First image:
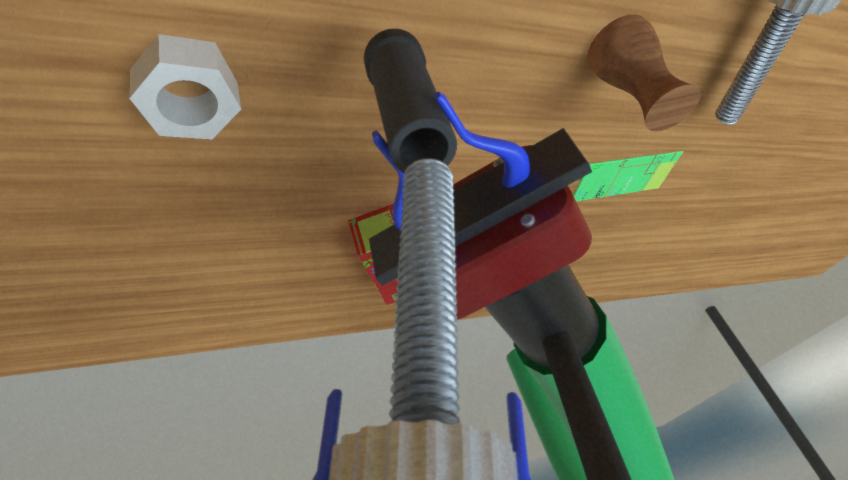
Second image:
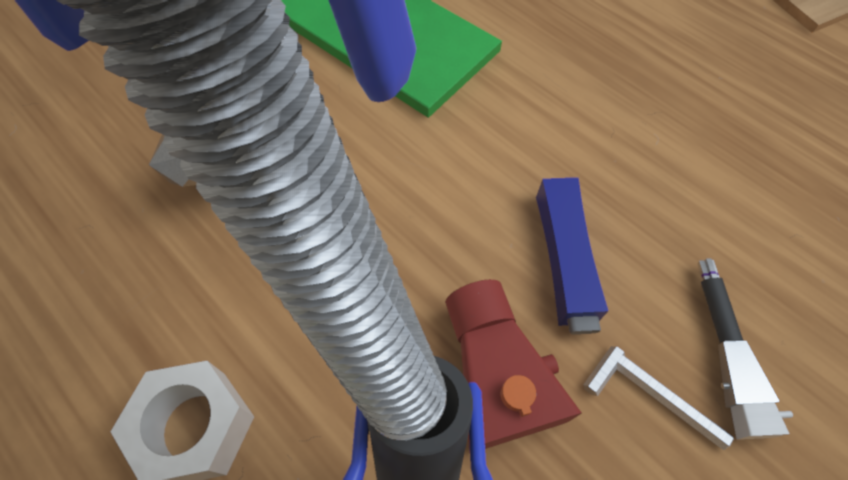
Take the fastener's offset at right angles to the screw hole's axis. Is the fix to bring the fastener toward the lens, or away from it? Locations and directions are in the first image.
Toward the lens, 4 mm.

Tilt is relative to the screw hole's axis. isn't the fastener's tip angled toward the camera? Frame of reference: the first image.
yes

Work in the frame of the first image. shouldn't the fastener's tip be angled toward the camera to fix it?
no

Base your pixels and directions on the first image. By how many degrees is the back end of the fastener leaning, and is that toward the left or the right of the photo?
13°, toward the left.

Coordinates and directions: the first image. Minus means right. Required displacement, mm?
-1 mm

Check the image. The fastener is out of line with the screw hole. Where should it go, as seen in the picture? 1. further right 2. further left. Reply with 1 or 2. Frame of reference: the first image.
1

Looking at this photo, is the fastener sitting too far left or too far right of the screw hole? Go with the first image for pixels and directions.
It's sitting too far left.
